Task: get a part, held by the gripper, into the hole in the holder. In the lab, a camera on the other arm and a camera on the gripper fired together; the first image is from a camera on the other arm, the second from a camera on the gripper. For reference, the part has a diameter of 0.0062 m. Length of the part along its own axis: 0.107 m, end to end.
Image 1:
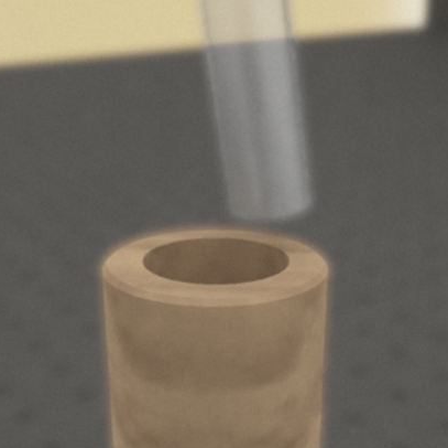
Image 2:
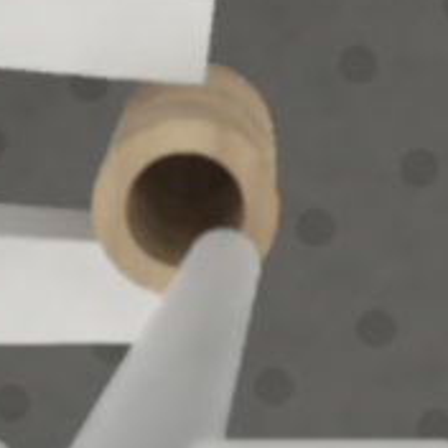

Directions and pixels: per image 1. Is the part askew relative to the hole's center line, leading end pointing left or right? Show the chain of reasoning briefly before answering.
Leading end at x=270, y=206
10 mm back along its center line: x=253, y=72
If it were straight, that would be at x=273, y=70
The difference has a component of 20.2 px left
At about 14.08 px/mm, that's 20.2 / 14.08 = 1.4 mm
Its back end leans asin(1.4 / 10) = 8° that way, so its leading end points right
Answer: right
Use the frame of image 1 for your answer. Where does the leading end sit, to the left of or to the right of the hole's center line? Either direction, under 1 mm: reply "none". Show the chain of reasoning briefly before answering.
Leading end at x=270, y=206, hole at x=216, y=259
Gap along the axis ≈ 3.0 mm
Pushed straight in, it lands at x=270, y=244
Its miss has a component of 53.5 px right
Scale that way ≈ 13.36 px/mm
Offset = 53.5 / 13.36 = 4.0 mm
Answer: right
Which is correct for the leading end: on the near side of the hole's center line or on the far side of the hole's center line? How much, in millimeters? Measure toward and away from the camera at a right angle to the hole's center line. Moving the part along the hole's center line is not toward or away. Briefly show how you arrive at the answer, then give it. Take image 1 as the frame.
Image 1: leading end at x=270, y=206, hole at x=216, y=259
Image 2: leading end at x=223, y=265, hole at x=185, y=210
Let g be the gap along the axis, d the offset away from image 1's camera, and s the offset to the right in image 1
s ≈ 4.0 mm
In image 1 it looks 3.9 mm out along the axis: 0.95 g + 0.32 d - 0.01 s = 3.9
In image 2 it looks 4.0 mm across the axis (right is positive): 1.0 d + 0.08 s = 4.0
Solving: g = 2.9 mm, d = 3.7 mm
Answer: far side, 3.7 mm
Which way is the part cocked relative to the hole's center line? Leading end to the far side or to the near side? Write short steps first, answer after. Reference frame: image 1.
Leading end at x=270, y=206
10 mm back along its center line: x=253, y=72
If it were straight, that would be at x=273, y=70
The difference has a component of 0.6 px to the near side
At about 1.46 px/mm, that's 0.6 / 1.46 = 0.4 mm
Its back end leans asin(0.4 / 10) = 2° that way, so its leading end points to the far side
Answer: far side
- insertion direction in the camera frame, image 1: [-0.03, 0.93, 0.36]
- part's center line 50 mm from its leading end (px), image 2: x=186, y=359
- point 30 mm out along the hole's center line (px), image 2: x=171, y=304
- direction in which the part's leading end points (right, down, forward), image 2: [-0.03, 0.00, 1.00]
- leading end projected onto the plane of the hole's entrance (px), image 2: x=224, y=256
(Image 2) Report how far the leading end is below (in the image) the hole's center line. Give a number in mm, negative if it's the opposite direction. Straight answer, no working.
4.3
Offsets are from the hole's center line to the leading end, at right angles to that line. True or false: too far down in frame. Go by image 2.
True
